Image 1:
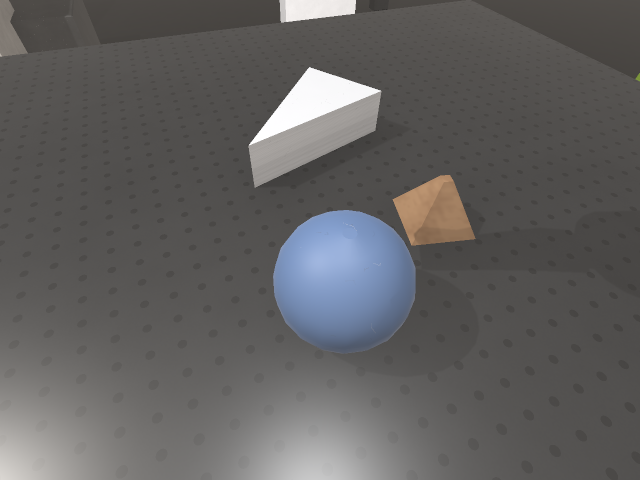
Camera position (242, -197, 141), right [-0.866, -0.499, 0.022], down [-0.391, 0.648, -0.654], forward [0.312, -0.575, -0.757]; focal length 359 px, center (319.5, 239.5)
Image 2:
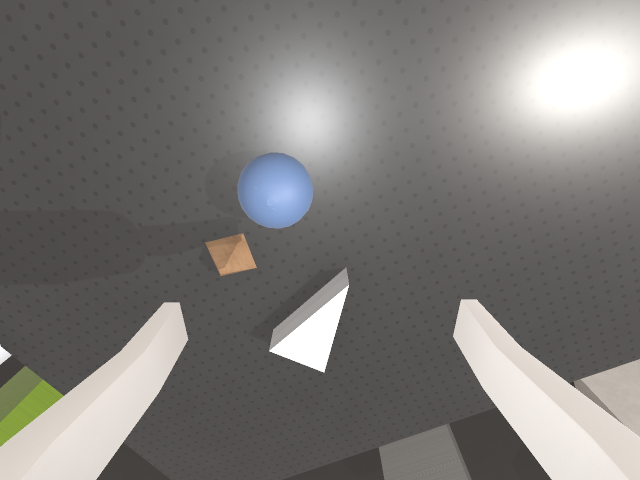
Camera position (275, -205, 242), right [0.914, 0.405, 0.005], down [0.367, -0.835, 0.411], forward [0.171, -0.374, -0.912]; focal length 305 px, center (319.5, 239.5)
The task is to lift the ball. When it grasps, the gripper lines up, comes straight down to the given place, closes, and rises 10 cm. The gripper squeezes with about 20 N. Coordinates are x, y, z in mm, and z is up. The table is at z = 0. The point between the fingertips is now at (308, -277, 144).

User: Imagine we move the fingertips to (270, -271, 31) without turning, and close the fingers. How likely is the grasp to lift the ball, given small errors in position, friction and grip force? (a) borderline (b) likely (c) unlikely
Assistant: b
